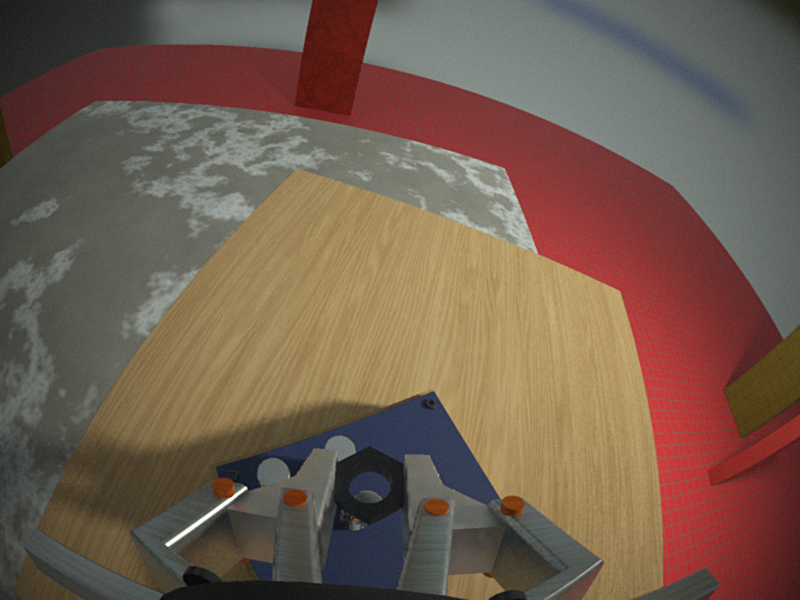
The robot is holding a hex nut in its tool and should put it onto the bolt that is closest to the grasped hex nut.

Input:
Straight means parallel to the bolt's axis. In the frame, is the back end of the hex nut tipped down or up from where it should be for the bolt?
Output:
up

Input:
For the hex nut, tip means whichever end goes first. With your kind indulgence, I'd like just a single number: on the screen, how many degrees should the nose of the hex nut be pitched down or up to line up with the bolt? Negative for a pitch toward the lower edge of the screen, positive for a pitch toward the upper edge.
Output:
+3.3°

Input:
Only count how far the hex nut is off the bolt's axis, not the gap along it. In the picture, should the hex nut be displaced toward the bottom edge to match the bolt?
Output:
Yes

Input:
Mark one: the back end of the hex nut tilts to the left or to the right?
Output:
left

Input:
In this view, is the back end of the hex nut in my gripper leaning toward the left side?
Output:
Yes

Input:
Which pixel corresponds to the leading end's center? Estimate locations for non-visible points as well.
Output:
(369, 490)

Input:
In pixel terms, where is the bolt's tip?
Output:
(368, 506)

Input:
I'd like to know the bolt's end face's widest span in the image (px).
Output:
33 px

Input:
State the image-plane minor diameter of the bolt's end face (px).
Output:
30 px

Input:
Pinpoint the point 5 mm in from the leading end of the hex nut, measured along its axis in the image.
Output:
(369, 485)

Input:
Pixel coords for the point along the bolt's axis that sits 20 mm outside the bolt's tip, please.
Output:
(382, 493)

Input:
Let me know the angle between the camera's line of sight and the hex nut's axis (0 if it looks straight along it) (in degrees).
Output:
15.1°

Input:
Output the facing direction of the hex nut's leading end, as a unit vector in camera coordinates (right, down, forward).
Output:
[-0.06, 0.71, 0.70]

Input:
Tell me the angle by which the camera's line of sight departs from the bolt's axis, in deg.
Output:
13.4°

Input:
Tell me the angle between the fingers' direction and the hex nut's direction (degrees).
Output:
55.8°

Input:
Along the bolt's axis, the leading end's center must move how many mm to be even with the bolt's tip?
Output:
Hard to tell from nearly end-on: probably 12 to 24 mm. A look from the side would help.

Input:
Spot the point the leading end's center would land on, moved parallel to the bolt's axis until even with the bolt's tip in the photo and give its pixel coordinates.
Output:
(359, 501)
